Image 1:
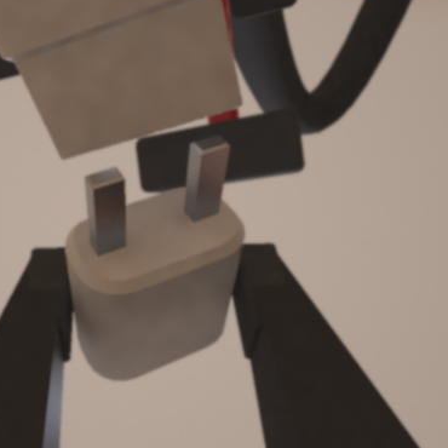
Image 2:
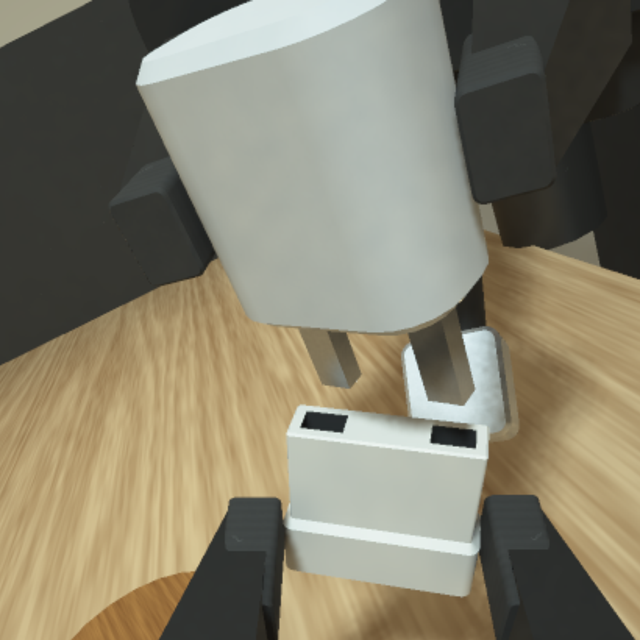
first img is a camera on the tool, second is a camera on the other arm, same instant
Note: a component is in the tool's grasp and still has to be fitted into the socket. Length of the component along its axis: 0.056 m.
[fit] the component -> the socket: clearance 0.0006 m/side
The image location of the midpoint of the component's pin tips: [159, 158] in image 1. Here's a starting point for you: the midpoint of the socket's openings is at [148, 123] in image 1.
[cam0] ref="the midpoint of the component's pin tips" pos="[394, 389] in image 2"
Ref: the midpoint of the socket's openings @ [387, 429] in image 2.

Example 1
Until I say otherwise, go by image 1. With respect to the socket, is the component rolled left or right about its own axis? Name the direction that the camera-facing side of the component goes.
Right
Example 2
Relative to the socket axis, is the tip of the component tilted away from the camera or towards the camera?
Towards
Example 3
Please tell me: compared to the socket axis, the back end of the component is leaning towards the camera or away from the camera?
Away
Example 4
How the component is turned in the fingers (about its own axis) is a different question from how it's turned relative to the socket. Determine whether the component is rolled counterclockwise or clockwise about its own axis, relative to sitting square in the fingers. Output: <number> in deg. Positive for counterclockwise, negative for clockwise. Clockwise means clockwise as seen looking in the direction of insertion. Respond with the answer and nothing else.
-24
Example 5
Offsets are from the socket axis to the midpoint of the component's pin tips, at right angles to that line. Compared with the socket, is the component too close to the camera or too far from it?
Too close
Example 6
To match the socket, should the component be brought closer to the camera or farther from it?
Farther
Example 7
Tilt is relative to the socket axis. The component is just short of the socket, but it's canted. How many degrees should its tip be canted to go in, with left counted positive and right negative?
+17°
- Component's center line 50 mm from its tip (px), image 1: [151, 316]
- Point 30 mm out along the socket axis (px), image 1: [188, 240]
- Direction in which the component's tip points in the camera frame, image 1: [-0.03, -0.70, -0.71]
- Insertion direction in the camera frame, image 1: [-0.34, -0.73, -0.59]
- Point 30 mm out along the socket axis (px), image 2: [399, 257]
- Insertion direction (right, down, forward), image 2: [0.02, 0.77, 0.64]
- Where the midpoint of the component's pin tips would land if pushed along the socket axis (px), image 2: [392, 417]
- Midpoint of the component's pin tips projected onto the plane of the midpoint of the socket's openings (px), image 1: [150, 132]
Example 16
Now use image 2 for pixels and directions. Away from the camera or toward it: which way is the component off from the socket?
away
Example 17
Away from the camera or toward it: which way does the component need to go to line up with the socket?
toward
